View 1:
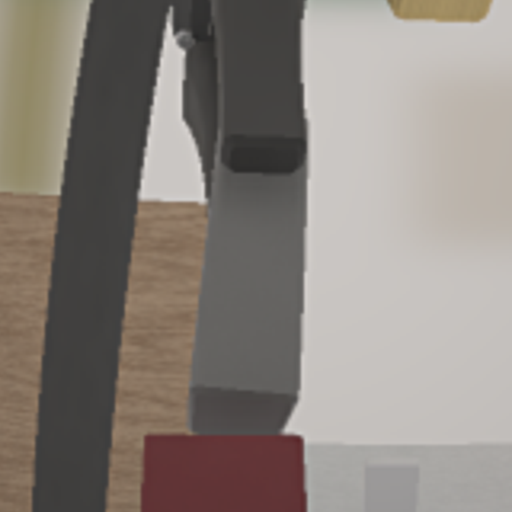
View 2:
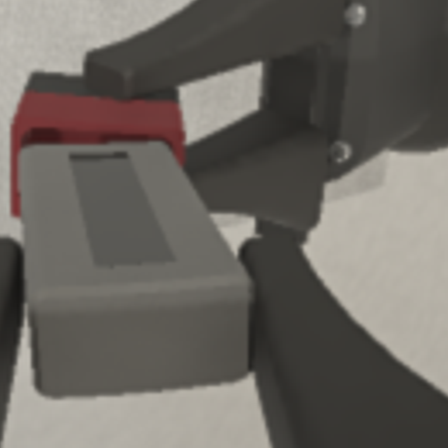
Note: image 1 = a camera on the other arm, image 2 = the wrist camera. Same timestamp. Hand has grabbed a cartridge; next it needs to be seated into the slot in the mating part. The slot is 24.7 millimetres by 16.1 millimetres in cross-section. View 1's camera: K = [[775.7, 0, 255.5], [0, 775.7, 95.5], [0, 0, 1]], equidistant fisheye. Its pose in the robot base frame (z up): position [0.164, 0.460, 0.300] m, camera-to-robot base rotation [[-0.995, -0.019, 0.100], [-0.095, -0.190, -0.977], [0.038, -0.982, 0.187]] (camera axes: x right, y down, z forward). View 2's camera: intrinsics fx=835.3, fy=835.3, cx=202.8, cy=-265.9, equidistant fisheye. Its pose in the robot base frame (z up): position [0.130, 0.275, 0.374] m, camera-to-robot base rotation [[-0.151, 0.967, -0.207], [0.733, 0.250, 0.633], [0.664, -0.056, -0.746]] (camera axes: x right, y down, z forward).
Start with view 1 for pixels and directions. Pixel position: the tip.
(238, 420)

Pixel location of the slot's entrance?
(223, 473)

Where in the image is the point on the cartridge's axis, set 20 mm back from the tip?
(248, 294)

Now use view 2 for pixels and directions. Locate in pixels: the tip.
(95, 185)

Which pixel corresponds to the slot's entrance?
(95, 175)

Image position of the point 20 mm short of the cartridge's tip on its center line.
(111, 239)

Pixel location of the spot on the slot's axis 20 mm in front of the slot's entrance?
(90, 233)

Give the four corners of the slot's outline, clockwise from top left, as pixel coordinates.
(21, 124), (175, 136), (168, 221), (19, 210)

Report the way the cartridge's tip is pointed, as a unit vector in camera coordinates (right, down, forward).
[-0.22, 0.16, 0.96]

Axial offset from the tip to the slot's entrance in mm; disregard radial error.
8.1 mm

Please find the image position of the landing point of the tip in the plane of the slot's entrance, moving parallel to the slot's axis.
(97, 164)

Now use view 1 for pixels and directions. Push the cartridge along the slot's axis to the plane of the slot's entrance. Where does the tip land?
(239, 472)

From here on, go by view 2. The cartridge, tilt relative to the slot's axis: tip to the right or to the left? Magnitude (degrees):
8° left

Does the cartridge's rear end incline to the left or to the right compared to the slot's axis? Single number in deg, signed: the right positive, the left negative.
8

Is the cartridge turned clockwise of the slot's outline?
No.

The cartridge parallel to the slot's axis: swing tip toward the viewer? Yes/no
yes

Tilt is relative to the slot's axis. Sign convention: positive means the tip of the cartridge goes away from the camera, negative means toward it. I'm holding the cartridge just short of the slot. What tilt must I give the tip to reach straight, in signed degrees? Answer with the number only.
-5

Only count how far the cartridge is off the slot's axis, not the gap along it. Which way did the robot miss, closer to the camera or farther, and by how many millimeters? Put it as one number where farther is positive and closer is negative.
-2.1 mm

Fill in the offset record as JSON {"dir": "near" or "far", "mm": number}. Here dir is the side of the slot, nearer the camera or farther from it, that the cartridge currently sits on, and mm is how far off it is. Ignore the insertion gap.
{"dir": "near", "mm": 2.1}
